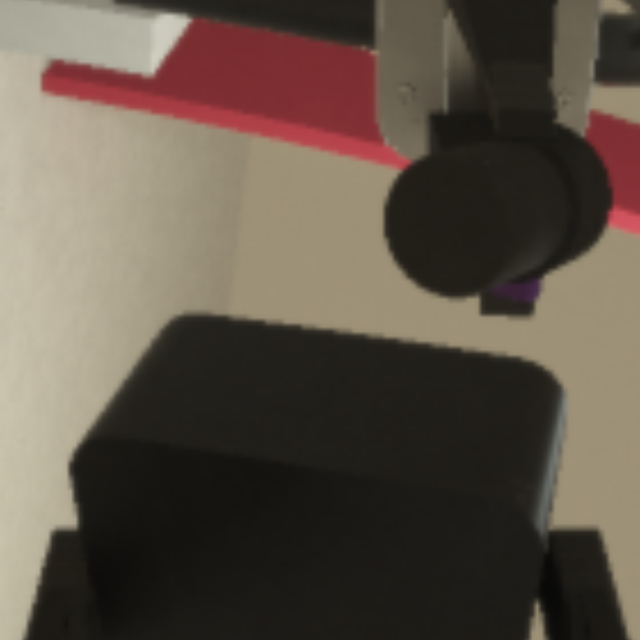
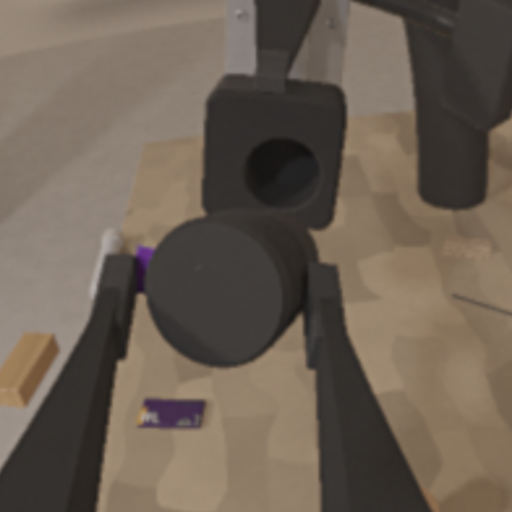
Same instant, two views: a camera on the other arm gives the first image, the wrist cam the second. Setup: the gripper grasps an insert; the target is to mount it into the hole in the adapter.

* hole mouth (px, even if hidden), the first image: (327, 462)
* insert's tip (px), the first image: (445, 227)
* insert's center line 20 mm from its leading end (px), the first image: (494, 209)
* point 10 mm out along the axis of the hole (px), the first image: (347, 416)
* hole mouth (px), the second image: (282, 175)
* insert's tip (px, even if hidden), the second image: (271, 259)
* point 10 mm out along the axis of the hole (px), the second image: (280, 186)
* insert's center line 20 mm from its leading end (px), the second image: (248, 273)
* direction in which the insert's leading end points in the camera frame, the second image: [0.33, -0.15, 0.93]
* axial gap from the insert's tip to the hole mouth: 65.6 mm
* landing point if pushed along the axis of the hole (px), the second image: (287, 167)
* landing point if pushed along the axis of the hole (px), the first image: (352, 456)
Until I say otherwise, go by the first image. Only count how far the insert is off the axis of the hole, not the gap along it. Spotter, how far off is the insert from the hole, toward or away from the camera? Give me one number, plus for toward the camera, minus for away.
+2.3 mm
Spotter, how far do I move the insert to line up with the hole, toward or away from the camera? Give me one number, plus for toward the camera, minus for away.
-2.3 mm
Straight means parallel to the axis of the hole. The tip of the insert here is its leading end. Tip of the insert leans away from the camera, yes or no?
No
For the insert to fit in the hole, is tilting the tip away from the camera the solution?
Yes
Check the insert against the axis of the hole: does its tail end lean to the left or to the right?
right
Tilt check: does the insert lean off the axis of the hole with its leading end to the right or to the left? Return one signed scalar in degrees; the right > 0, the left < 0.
-21
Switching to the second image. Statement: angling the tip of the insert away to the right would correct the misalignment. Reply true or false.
false
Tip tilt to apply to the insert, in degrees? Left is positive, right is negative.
+13°
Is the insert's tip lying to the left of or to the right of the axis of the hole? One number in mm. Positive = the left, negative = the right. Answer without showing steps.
-1.2
